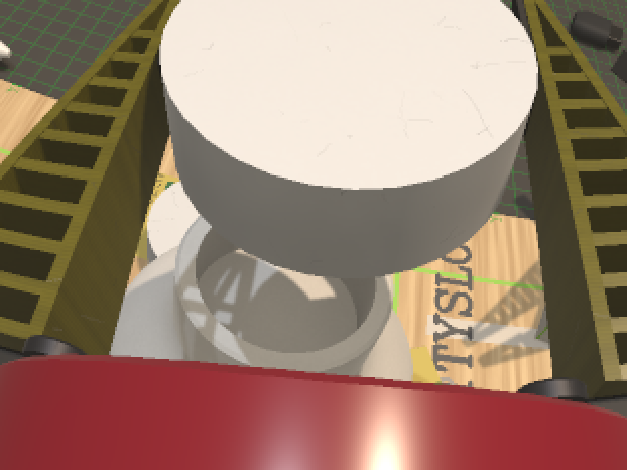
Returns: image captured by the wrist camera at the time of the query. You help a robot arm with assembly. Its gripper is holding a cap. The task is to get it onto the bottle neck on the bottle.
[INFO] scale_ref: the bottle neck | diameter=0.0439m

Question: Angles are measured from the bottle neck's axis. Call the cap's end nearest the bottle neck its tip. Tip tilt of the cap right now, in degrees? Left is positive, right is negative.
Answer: -9°
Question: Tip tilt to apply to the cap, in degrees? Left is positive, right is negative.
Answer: +9°
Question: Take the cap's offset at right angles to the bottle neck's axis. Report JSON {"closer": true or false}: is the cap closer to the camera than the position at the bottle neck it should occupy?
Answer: {"closer": true}
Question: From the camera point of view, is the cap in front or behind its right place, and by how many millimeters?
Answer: In front, 5 mm
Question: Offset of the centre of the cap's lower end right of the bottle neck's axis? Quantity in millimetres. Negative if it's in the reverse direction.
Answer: +2
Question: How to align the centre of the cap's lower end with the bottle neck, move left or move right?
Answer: left
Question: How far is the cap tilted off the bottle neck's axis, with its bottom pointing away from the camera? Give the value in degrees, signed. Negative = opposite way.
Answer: +2
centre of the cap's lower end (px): (343, 137)
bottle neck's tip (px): (286, 273)
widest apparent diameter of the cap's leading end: 335 px
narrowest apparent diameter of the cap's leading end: 242 px
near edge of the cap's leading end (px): (303, 274)
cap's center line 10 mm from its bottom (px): (347, 87)
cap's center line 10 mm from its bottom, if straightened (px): (358, 88)
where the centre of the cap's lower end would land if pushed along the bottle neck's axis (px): (292, 297)
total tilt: 9°
